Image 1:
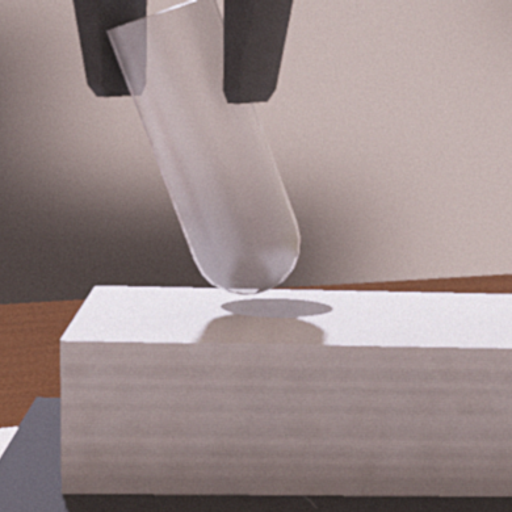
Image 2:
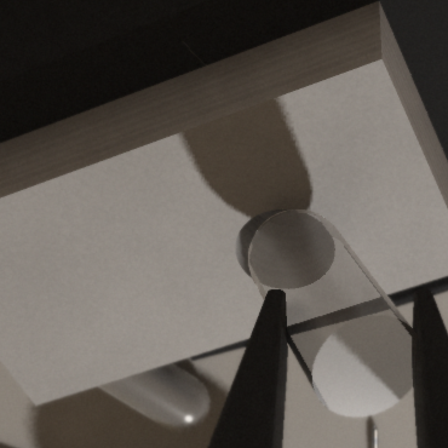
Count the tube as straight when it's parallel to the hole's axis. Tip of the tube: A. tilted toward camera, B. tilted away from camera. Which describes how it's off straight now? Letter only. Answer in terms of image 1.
B
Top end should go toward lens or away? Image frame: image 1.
away
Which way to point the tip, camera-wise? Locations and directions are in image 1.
Toward the camera.
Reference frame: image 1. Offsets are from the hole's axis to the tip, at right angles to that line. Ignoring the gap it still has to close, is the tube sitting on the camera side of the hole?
Yes
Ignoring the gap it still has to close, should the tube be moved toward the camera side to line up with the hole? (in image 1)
No
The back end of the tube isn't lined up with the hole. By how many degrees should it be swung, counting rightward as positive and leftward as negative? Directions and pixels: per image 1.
+21°
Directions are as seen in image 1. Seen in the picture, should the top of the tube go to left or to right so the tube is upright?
right
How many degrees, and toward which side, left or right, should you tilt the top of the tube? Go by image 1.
21 degrees, right
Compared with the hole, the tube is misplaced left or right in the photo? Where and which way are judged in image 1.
Left
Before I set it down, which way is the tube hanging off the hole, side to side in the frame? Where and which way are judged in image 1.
Left
